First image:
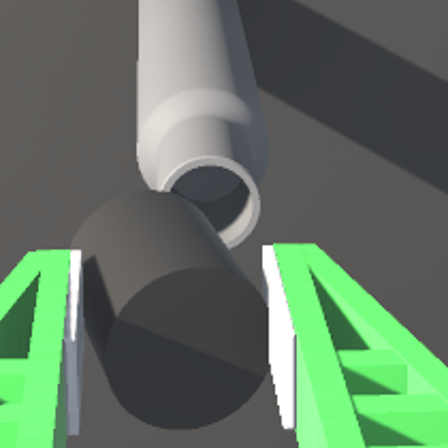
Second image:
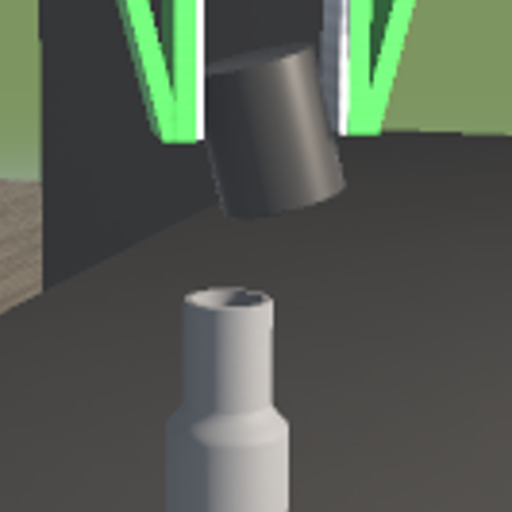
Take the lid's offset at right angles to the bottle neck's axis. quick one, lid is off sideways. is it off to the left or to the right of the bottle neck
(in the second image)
to the right

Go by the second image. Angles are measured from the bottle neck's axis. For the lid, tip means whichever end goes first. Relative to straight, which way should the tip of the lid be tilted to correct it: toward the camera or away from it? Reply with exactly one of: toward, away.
toward

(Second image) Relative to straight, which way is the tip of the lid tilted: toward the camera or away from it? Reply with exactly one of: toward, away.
away

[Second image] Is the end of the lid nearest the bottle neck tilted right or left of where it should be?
right

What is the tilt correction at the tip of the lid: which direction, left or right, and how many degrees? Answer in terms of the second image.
Left, 13.7°

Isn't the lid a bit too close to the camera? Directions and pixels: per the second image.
No

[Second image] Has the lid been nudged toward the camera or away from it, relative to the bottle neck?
Away from it

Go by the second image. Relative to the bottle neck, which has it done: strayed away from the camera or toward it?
away
